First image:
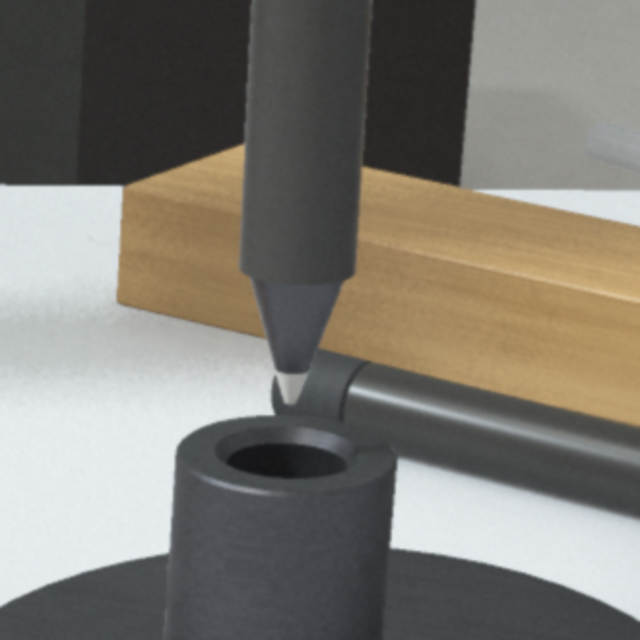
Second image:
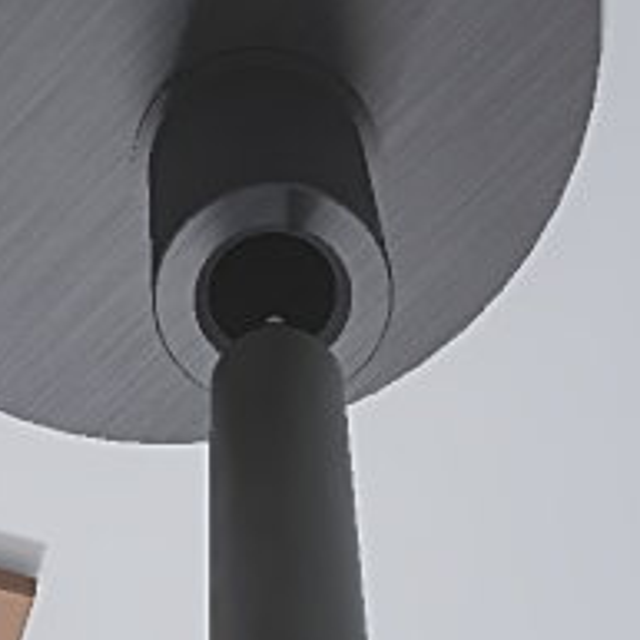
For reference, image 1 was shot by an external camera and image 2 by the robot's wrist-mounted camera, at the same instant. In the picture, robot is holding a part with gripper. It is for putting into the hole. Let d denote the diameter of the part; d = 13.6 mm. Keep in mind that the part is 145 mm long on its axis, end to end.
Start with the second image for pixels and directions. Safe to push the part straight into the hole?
Yes. It's lined up and straight, so guide it straight in.
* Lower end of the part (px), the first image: (290, 402)
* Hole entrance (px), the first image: (287, 452)
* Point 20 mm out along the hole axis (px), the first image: (299, 293)
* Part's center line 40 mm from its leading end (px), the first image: (308, 75)
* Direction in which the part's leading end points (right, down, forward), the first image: [-0.10, 0.97, 0.21]
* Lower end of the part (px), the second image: (274, 322)
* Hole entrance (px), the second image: (273, 298)
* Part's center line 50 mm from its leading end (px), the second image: (283, 545)
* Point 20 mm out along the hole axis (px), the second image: (282, 376)
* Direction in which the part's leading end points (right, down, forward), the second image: [-0.01, -0.52, 0.85]
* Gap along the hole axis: 6 mm
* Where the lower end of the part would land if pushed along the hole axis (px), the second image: (271, 299)
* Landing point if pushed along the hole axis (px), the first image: (286, 451)
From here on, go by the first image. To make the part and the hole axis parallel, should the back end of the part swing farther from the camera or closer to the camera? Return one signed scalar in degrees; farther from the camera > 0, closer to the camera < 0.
-2
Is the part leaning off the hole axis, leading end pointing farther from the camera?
No
